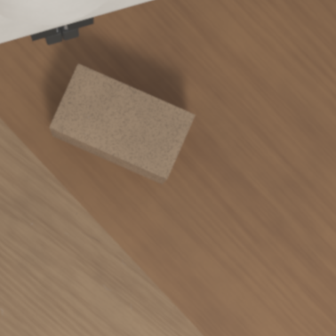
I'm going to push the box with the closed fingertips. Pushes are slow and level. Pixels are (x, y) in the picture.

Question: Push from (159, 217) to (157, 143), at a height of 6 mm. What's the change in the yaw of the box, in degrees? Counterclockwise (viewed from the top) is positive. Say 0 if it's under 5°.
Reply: 29
